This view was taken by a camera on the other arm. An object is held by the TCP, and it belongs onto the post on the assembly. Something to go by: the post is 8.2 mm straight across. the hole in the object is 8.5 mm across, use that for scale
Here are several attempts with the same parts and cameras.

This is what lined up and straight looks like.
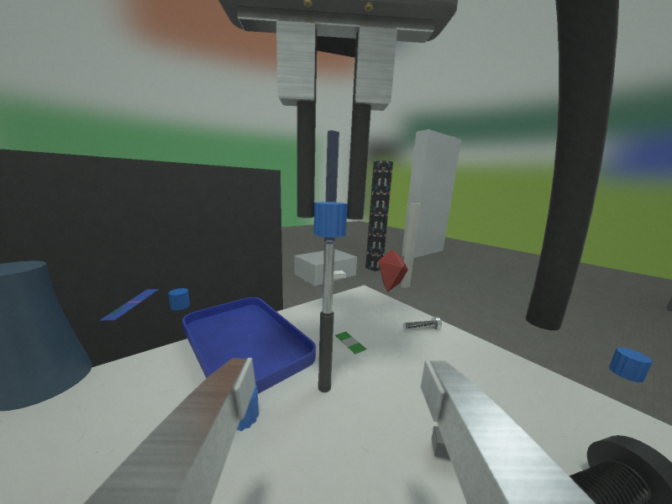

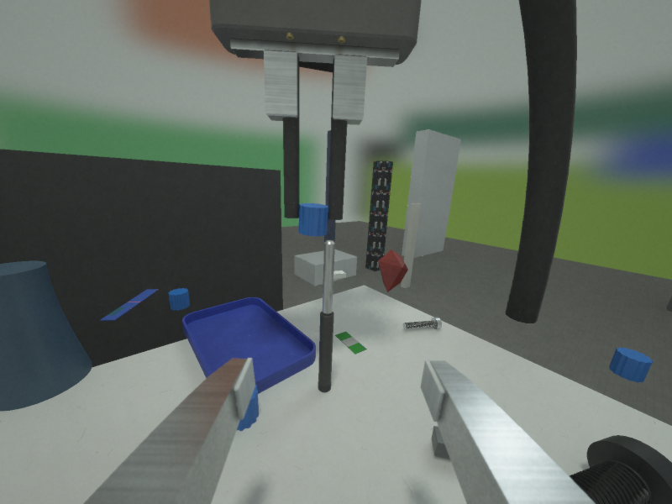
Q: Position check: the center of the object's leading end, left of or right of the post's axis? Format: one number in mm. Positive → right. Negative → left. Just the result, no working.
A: -13.8
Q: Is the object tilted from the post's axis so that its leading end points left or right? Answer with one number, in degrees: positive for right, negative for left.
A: -2
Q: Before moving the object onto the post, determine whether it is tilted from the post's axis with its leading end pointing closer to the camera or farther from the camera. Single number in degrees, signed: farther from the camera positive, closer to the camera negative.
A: 4
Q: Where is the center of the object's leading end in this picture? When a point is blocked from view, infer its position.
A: (312, 232)
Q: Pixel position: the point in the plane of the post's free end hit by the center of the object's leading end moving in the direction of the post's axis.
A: (312, 233)

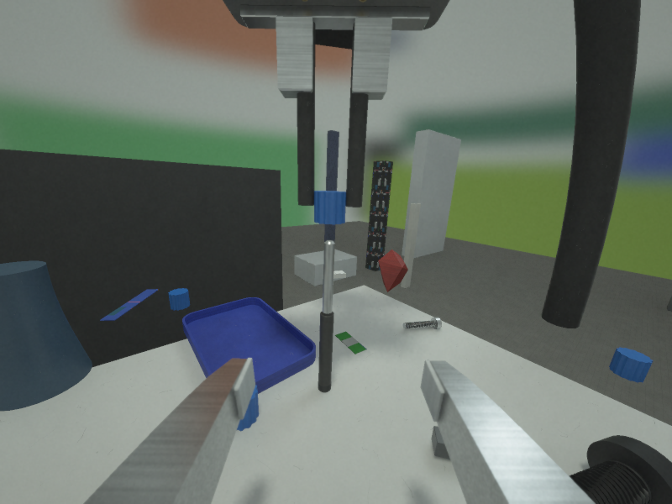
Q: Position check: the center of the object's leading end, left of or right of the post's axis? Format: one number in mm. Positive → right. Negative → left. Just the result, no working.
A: -0.5
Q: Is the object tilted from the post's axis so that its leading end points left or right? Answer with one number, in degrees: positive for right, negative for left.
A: 1
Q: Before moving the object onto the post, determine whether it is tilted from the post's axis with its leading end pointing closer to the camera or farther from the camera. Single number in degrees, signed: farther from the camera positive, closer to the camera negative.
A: 0
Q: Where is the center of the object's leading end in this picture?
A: (329, 222)
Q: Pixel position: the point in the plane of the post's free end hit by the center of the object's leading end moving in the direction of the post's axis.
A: (329, 238)

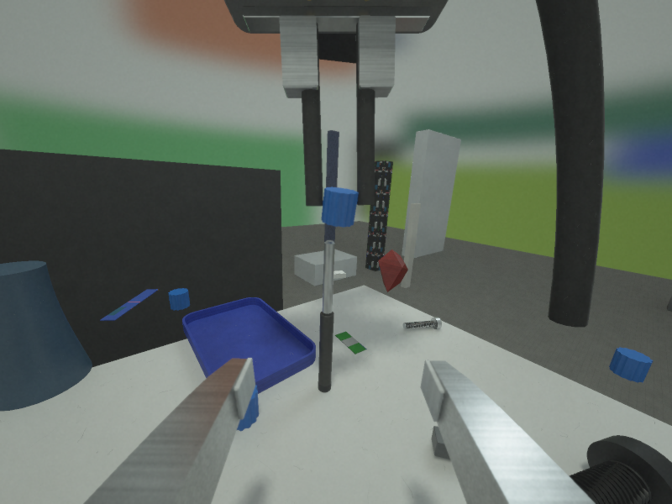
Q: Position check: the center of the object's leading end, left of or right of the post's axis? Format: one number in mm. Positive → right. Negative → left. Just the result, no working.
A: 5.3
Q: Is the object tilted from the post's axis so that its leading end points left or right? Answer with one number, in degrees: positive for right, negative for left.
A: -5
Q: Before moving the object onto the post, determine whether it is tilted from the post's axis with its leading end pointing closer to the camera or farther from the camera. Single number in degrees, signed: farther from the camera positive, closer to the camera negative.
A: 8
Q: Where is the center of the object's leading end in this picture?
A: (337, 221)
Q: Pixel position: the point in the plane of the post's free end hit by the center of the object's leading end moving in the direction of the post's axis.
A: (336, 241)

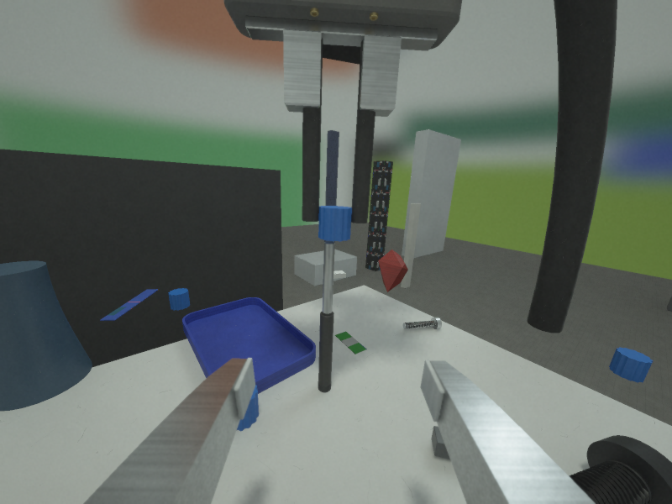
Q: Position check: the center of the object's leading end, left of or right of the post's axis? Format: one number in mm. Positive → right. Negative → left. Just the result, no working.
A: 3.5
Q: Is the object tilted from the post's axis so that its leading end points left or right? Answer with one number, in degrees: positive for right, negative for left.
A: 0
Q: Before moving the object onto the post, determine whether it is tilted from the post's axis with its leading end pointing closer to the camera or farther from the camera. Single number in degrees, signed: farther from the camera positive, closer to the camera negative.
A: 0
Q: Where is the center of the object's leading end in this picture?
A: (334, 237)
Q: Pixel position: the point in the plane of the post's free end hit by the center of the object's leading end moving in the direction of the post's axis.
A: (334, 240)

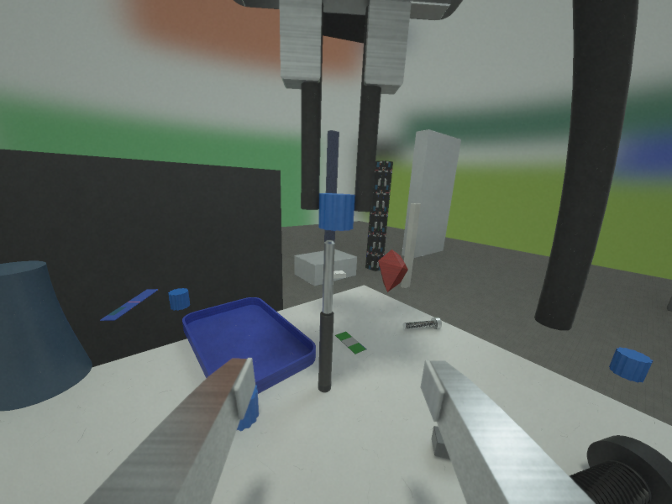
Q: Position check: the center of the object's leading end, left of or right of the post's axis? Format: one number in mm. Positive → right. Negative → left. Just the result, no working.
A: 4.2
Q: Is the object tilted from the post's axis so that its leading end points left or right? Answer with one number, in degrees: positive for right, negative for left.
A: 0
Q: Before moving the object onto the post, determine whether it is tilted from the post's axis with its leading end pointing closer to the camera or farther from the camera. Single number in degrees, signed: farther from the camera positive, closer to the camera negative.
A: 0
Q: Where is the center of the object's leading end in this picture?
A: (335, 227)
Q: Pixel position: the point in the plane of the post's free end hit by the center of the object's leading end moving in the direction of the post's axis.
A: (335, 244)

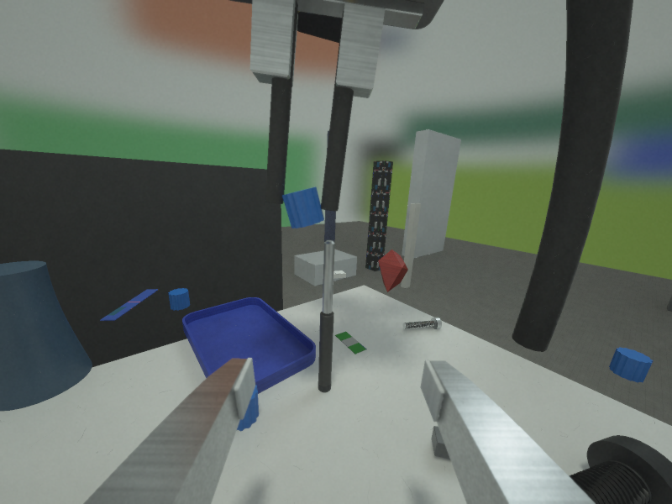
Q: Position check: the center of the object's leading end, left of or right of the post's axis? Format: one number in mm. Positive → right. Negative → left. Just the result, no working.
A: -16.3
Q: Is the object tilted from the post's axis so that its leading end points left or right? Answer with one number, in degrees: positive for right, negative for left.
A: 16
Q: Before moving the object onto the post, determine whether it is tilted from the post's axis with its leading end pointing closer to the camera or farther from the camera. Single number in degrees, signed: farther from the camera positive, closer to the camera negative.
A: 0
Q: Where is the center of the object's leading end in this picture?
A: (307, 223)
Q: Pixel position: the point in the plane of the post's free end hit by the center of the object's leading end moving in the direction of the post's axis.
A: (307, 242)

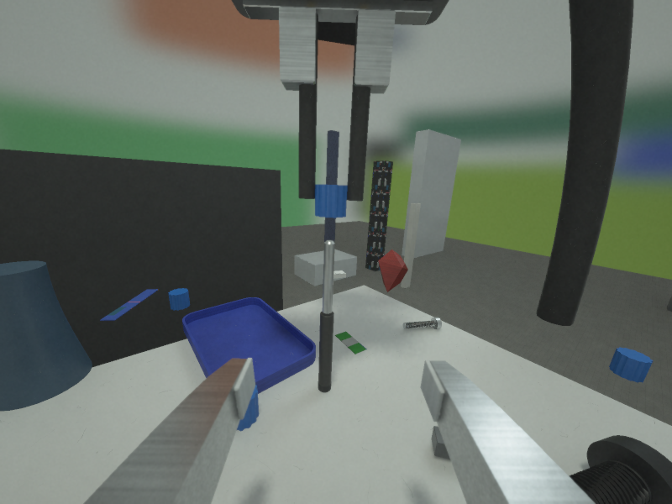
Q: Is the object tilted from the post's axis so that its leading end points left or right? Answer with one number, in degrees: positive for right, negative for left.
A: 0
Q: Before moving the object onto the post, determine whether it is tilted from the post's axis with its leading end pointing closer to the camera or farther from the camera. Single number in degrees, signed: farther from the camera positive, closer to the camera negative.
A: 0
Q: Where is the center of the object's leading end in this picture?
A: (330, 215)
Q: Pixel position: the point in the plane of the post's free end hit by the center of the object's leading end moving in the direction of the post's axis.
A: (329, 238)
